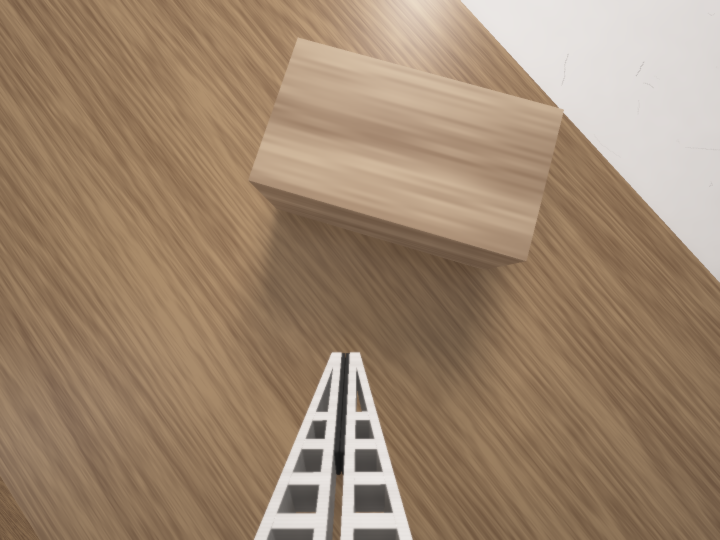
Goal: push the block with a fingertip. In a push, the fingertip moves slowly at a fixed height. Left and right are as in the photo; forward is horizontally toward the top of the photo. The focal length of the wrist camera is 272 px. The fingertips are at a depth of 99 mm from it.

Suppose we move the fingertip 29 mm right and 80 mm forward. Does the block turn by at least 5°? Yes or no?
Yes
